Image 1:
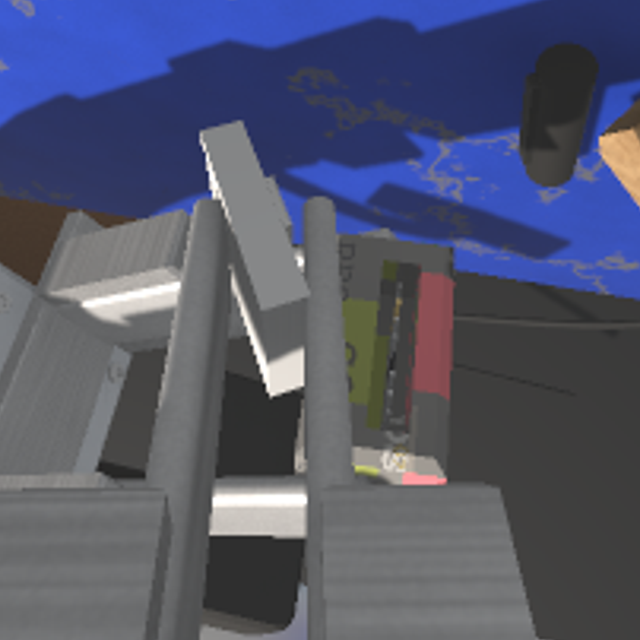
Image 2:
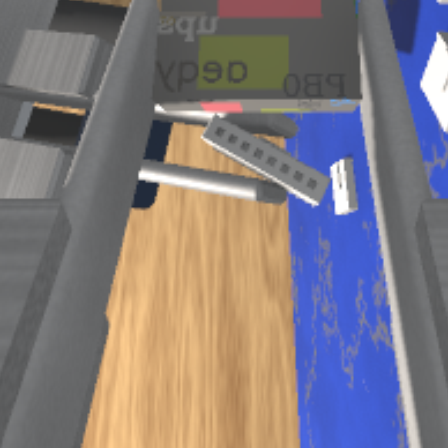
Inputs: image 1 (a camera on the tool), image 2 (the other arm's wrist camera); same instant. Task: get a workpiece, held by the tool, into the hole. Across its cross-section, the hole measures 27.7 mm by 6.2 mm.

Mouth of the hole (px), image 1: (395, 340)
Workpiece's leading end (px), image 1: (260, 312)
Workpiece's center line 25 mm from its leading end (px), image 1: (252, 223)
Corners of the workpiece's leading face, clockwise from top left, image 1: (220, 247), (252, 238), (305, 386), (269, 398)
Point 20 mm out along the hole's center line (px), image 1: (407, 274)
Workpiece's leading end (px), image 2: (265, 157)
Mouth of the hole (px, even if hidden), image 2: (259, 54)
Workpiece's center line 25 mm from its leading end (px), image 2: (268, 164)
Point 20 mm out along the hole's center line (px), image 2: (262, 75)
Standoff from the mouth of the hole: 0 mm
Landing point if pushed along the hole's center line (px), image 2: (265, 157)
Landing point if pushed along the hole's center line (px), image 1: (260, 313)
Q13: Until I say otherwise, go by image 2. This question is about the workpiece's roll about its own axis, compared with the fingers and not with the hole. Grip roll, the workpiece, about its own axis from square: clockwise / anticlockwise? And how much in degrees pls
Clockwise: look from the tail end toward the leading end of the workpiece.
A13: Anticlockwise, 19 degrees
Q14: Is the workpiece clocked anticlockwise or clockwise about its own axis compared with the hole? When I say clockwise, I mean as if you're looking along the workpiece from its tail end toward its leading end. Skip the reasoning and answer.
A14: Anticlockwise
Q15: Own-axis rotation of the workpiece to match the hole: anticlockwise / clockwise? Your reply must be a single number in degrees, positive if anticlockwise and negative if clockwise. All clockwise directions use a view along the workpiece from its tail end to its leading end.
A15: -28
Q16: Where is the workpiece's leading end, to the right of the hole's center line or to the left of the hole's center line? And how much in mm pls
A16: Right, 2 mm
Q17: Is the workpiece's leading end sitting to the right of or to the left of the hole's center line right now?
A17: Right
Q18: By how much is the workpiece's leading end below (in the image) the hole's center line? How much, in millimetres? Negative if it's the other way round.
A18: 21
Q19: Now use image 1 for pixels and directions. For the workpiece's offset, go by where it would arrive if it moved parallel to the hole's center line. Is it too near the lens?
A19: No
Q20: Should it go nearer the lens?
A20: Yes
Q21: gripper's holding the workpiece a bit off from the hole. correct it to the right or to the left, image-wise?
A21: to the right
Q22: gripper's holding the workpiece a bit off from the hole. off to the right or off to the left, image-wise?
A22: to the left
